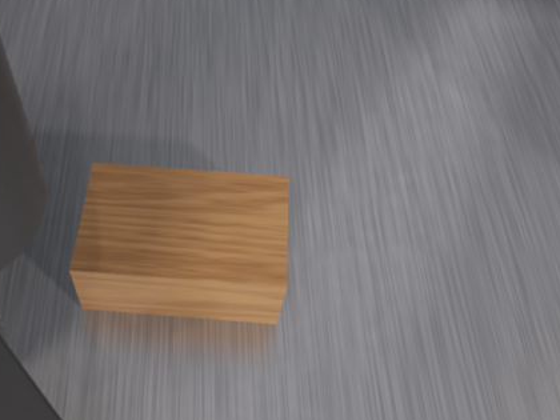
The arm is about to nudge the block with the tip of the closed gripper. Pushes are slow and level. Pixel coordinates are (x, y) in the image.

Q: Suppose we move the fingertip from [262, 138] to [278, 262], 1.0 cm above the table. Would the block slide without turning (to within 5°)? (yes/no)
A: no
